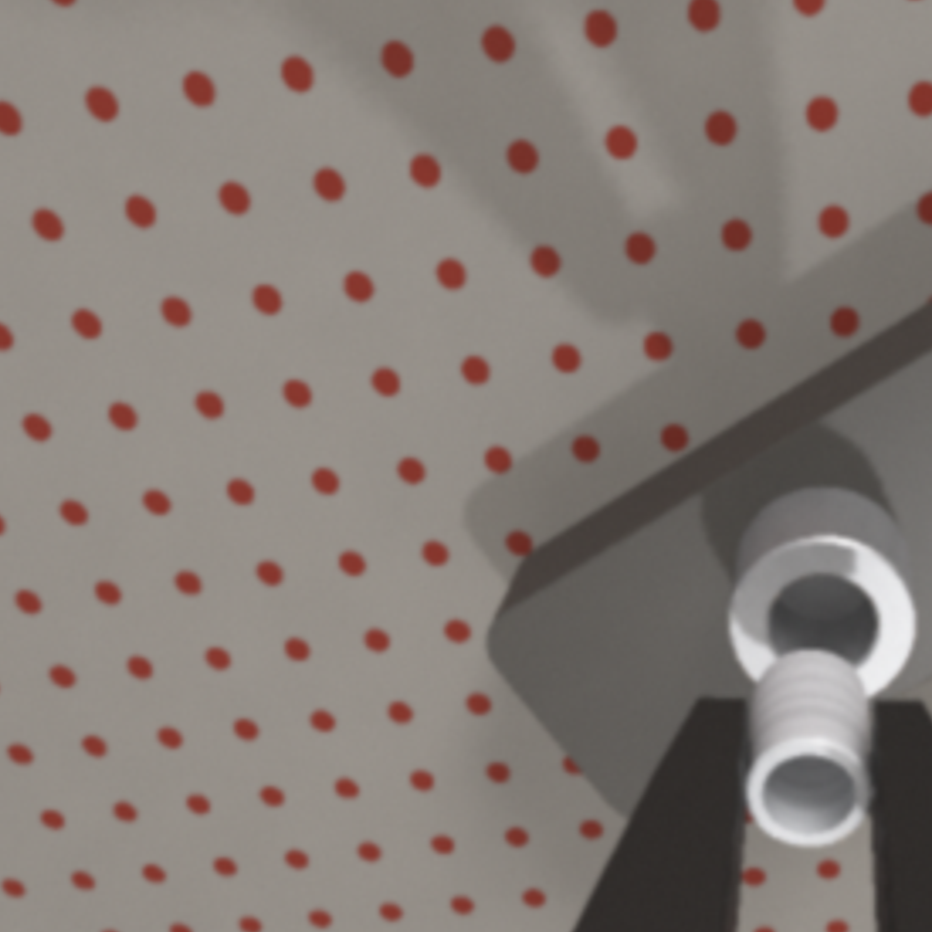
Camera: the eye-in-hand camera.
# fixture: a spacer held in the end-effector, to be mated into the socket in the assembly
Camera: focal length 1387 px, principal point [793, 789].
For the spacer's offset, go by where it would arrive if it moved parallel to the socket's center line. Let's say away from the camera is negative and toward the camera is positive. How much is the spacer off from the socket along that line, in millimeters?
-2.7 mm

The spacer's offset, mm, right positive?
-1.2 mm

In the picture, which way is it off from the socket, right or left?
left

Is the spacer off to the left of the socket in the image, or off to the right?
It's off to the left.
